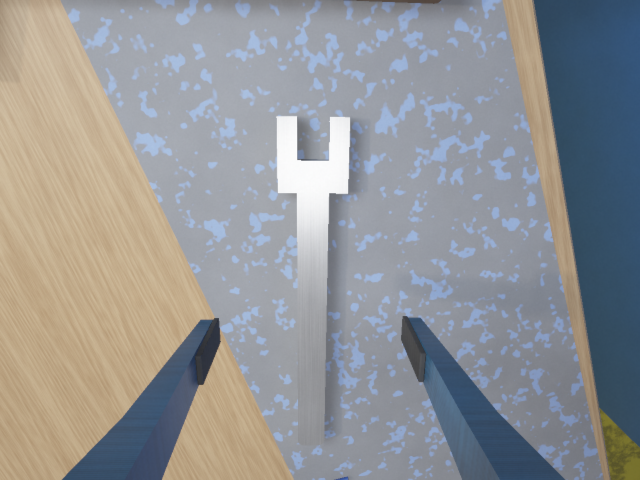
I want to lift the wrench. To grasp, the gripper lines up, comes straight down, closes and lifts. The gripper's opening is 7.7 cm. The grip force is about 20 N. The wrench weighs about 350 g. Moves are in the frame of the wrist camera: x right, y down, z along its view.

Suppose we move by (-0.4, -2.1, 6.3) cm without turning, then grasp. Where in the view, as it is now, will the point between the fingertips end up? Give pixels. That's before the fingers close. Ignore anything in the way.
(307, 269)

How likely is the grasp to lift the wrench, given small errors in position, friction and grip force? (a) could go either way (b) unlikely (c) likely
b
